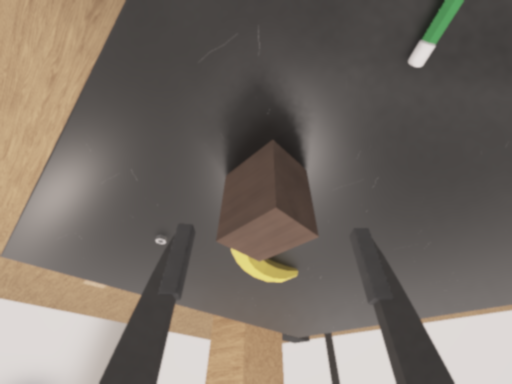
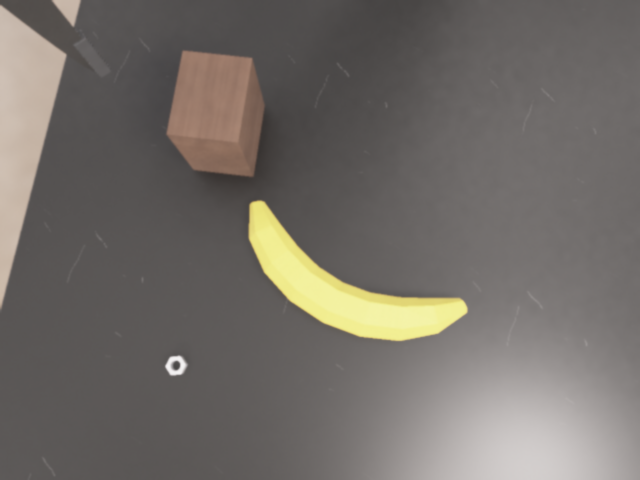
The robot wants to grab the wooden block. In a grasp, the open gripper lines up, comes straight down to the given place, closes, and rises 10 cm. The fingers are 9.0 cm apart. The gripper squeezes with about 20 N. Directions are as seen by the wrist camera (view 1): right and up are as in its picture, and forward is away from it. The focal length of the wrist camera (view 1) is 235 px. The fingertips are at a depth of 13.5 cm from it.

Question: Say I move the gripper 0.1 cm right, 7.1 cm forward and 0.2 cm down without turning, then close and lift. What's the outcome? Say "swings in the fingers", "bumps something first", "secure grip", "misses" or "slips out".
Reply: secure grip

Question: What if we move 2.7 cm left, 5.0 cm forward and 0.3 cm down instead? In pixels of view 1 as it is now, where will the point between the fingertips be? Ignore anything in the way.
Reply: (233, 223)

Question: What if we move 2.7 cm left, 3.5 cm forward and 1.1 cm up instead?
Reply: (232, 206)

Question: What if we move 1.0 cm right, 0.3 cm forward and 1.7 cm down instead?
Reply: (288, 257)

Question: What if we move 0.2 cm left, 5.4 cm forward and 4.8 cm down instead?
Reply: (265, 278)

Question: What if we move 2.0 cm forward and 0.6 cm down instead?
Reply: (270, 234)

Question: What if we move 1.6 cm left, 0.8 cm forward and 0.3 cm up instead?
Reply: (244, 222)

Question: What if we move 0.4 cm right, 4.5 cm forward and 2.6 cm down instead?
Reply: (273, 255)

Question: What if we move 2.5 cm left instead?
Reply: (228, 230)
